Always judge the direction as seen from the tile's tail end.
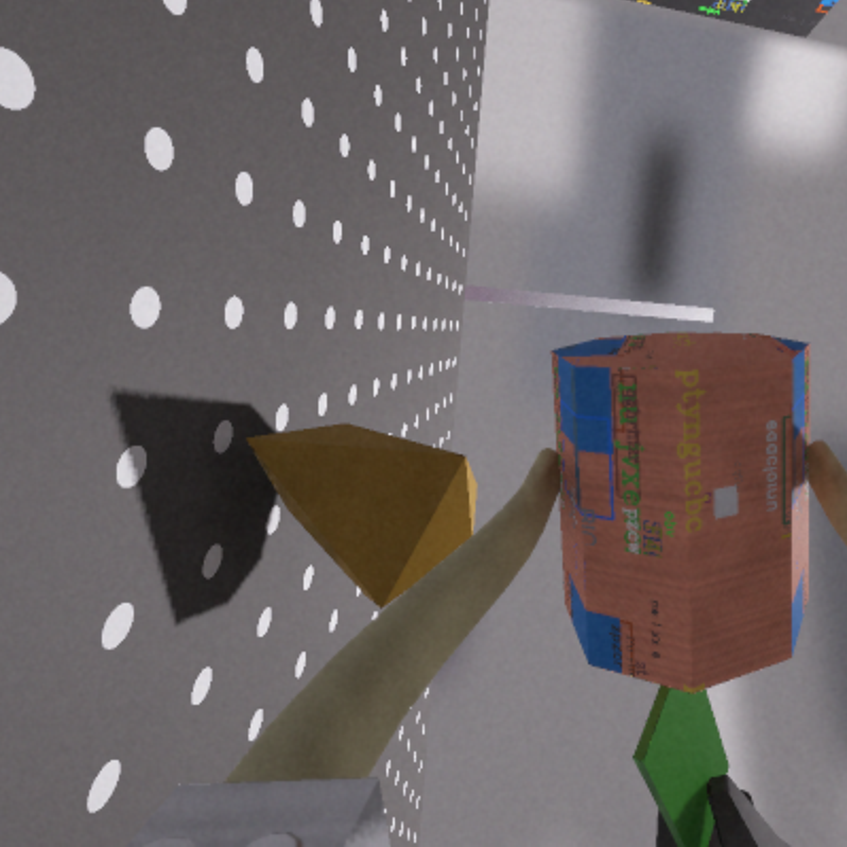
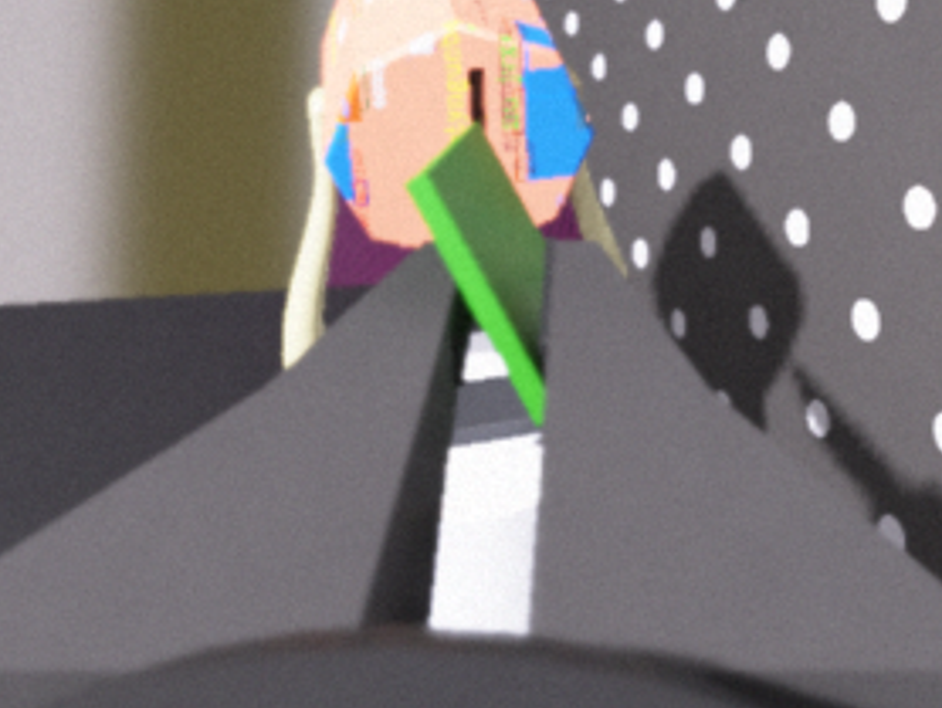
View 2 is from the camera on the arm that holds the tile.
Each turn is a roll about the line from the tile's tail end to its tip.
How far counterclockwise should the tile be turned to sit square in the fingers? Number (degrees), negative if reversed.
-29

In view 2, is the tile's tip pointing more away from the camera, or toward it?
away

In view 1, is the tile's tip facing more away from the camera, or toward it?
toward
